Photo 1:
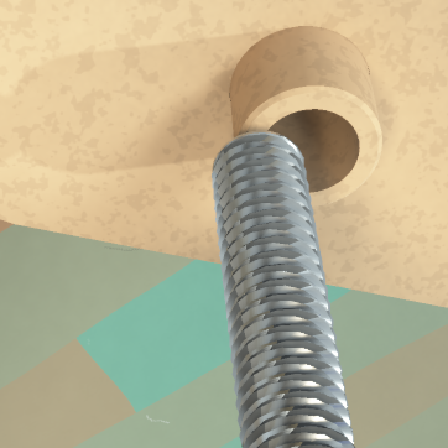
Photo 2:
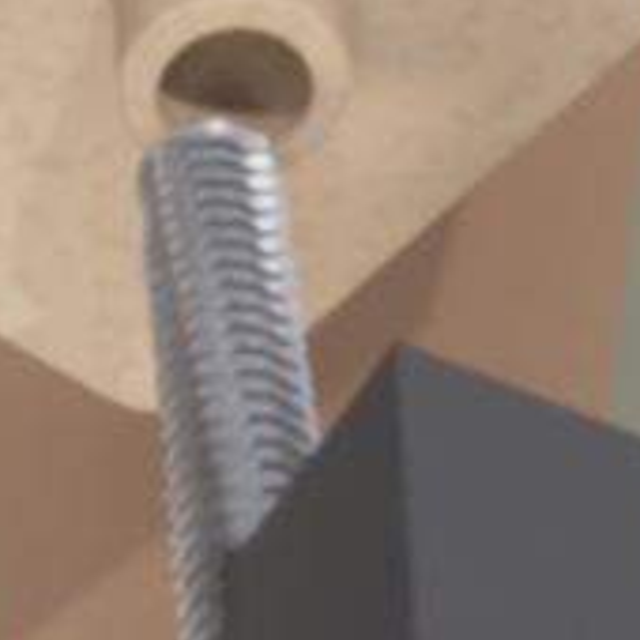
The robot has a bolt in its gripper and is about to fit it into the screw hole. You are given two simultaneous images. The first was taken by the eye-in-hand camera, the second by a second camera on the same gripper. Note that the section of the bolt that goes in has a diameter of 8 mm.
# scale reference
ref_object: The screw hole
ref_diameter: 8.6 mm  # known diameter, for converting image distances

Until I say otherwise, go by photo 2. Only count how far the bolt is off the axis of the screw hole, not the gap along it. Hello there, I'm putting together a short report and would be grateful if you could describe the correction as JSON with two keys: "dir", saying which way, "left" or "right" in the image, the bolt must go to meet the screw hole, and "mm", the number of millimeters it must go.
{"dir": "right", "mm": 1.9}
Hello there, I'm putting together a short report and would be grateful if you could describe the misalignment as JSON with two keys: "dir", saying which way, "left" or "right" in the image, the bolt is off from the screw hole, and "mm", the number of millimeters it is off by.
{"dir": "left", "mm": 1.9}
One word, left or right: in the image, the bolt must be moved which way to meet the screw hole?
right
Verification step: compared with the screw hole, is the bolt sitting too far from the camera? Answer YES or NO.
YES
